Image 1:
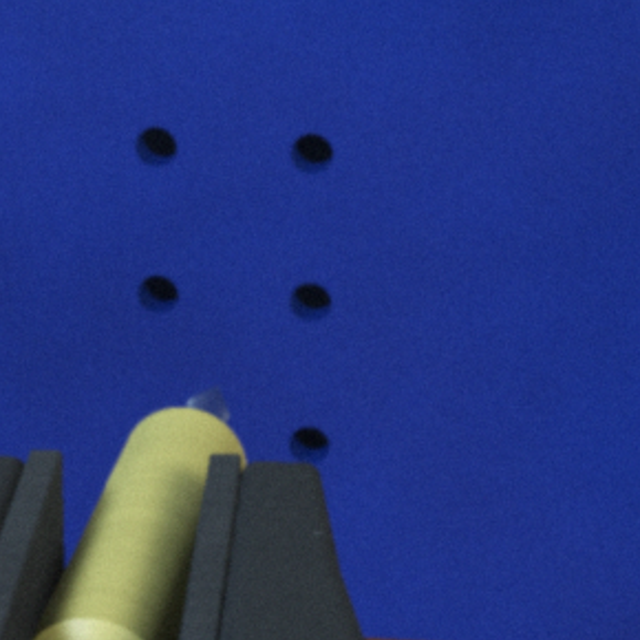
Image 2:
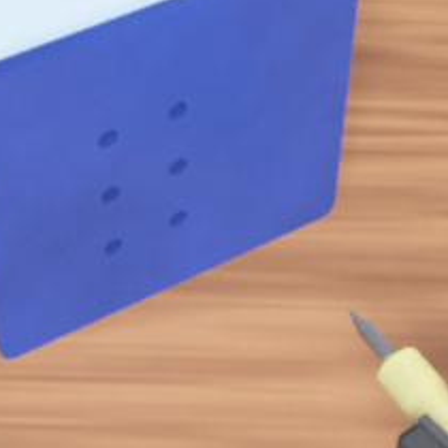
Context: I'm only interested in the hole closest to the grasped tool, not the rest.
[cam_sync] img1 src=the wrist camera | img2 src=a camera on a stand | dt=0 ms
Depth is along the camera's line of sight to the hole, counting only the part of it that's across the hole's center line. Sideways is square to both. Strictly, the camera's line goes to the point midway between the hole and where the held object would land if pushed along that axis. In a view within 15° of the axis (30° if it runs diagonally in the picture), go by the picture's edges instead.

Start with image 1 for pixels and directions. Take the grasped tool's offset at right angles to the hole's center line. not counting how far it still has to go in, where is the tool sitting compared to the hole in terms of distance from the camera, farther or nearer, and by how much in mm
farther, 0.6 mm
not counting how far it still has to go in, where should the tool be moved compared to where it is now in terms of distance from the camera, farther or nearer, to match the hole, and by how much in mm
nearer, 0.6 mm
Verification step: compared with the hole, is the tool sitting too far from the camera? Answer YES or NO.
YES
